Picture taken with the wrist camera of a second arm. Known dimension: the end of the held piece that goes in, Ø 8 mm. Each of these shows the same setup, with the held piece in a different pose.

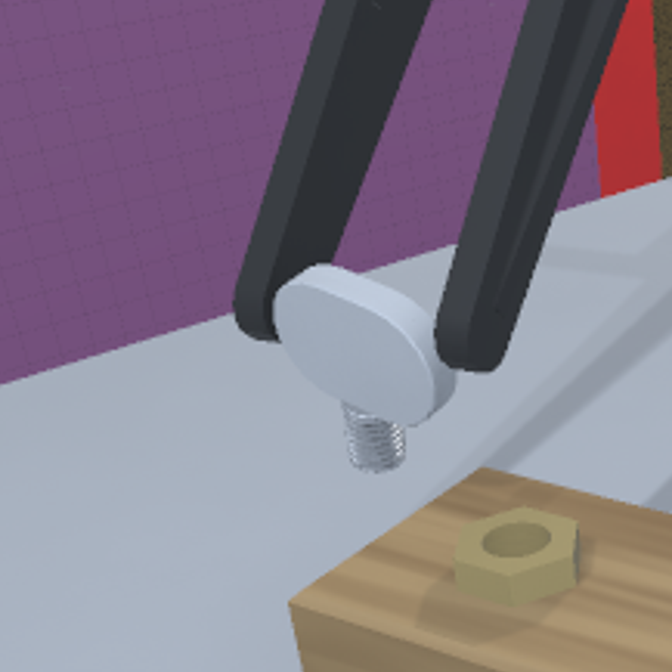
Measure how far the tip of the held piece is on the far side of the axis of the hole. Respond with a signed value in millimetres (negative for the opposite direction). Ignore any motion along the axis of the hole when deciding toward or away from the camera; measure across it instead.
26.9
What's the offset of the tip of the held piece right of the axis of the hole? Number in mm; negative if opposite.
-16.3
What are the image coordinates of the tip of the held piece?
(378,455)
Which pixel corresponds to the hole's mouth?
(516,539)
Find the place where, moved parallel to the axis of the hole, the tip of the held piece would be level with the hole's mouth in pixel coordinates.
(379,462)

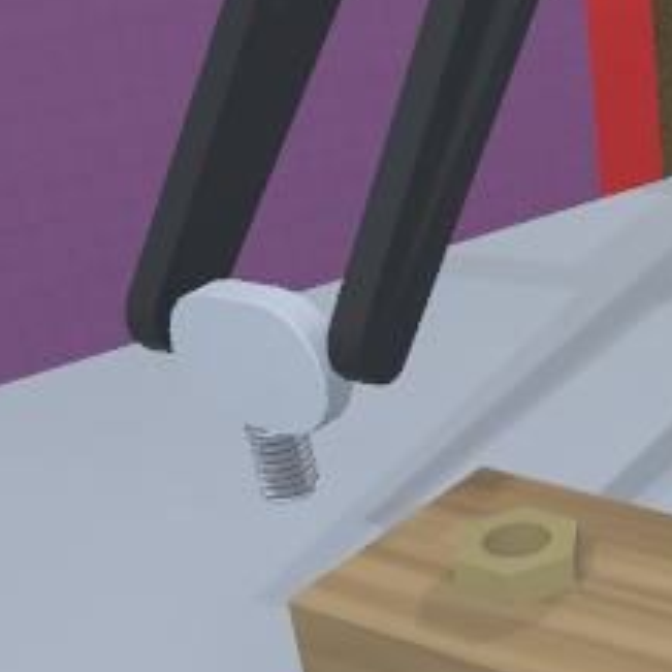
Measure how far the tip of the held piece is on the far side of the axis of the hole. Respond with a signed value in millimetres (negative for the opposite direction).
20.1
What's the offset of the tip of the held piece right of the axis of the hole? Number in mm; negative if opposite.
-27.2
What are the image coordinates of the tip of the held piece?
(291,489)
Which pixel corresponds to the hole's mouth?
(516,539)
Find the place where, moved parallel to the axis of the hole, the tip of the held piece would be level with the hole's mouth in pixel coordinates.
(293,500)
